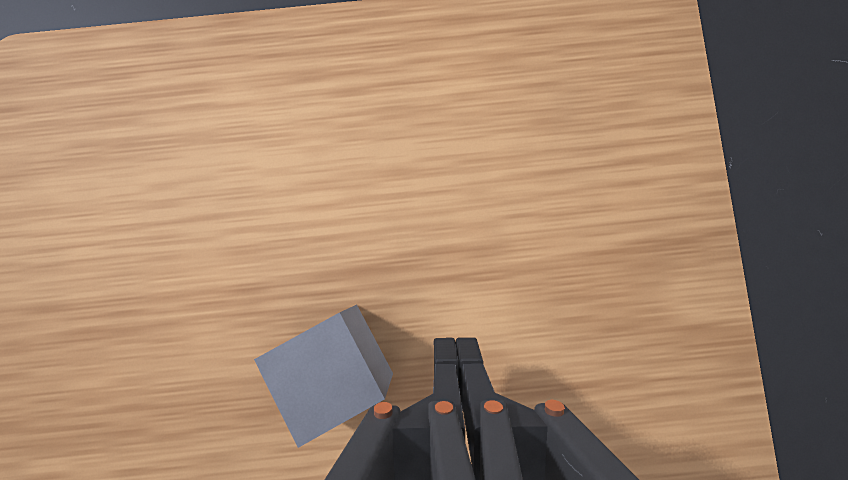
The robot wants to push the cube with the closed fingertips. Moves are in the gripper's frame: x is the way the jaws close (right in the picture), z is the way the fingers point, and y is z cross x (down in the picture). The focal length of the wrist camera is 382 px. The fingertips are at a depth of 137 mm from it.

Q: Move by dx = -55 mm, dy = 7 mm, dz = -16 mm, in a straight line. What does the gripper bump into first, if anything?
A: The cube

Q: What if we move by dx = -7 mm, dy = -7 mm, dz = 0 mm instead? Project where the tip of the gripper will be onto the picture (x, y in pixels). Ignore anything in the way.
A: (434, 343)

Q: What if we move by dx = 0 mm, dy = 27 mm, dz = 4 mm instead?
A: (454, 421)

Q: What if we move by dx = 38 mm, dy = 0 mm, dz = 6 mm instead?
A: (556, 350)

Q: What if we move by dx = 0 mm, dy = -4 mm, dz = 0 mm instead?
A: (455, 350)
